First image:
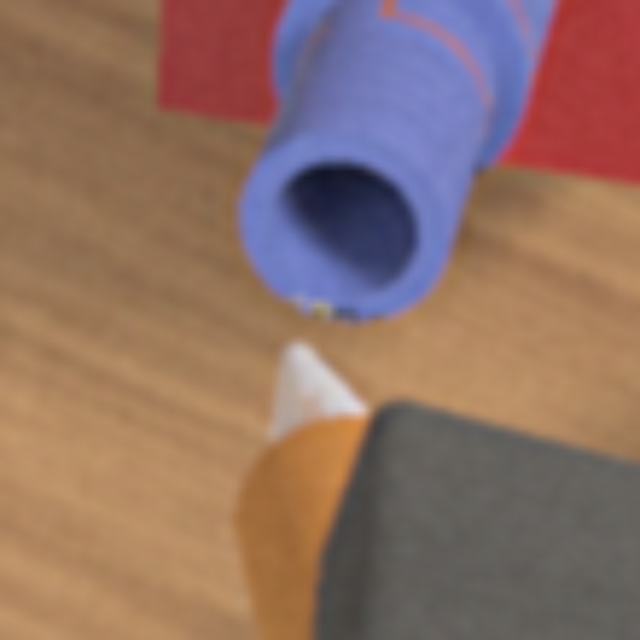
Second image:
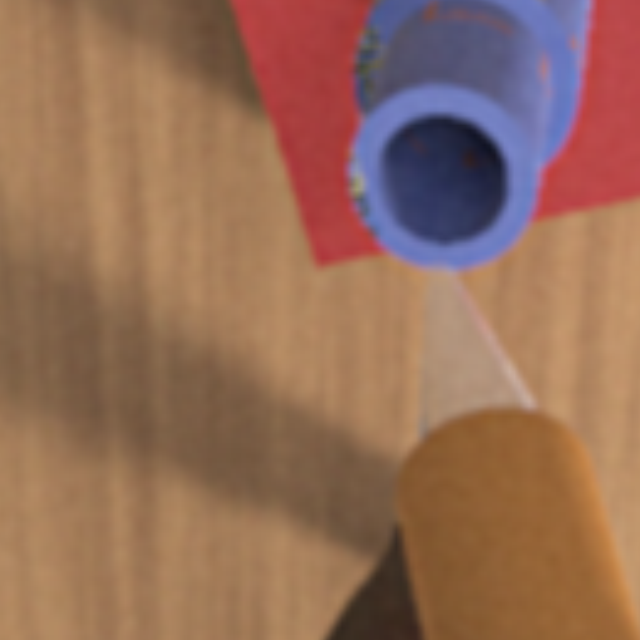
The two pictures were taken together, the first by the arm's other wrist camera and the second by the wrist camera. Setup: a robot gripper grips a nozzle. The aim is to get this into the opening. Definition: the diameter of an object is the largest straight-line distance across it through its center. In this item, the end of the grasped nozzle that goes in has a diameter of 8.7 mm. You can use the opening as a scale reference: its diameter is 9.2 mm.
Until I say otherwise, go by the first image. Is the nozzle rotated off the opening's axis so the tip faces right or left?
Left

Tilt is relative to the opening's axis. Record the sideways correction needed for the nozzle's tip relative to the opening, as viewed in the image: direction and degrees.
Right, 14°

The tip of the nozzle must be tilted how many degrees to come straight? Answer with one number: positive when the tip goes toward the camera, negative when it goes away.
+13°

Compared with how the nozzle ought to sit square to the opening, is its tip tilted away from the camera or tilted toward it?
Away from the camera

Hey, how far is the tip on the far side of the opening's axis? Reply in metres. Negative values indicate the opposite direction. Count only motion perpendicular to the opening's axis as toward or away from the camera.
-0.0011

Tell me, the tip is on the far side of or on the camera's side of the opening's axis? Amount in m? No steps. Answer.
0.0011 m to the camera's side
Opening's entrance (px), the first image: (344, 228)
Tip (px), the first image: (297, 359)
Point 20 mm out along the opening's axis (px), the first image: (282, 401)
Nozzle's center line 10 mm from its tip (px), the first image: (319, 432)
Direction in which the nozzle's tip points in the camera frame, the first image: [-0.17, -0.54, 0.83]
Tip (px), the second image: (438, 274)
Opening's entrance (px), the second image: (443, 180)
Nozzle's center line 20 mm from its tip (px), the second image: (492, 479)
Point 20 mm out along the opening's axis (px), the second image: (416, 291)
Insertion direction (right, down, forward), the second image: [0.02, -0.58, 0.81]
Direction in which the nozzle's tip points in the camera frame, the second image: [-0.20, -0.75, 0.63]
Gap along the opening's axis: 0.0172 m
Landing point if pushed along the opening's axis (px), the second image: (459, 179)
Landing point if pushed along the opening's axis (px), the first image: (349, 212)
